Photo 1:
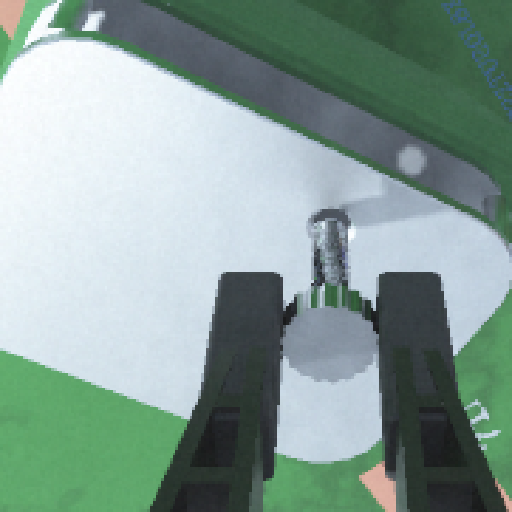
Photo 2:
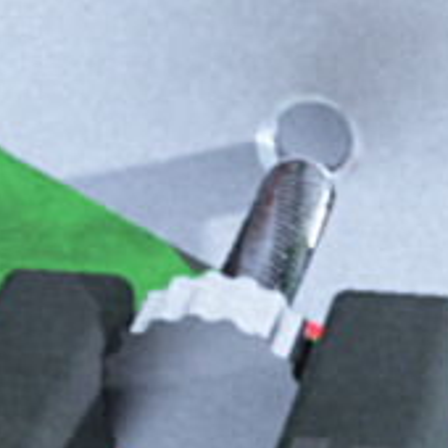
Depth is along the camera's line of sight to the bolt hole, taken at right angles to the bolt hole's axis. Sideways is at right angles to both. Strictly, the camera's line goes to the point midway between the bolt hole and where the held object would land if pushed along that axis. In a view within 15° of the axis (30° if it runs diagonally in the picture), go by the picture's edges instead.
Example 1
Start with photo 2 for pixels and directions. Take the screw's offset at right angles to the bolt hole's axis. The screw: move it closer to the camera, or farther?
Closer

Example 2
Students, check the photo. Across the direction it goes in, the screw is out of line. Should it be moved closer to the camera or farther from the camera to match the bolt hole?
Closer

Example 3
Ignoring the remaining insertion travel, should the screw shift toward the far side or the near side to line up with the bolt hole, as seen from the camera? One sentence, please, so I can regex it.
It should shift toward the near side.

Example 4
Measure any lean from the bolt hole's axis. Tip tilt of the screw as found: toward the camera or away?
As found, the tip is tilted 5.2° toward the camera.

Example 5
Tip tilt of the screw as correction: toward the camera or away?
As correction, the tip should be tilted 5.2° away from the camera.

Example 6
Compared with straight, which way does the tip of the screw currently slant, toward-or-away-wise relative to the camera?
Toward the camera
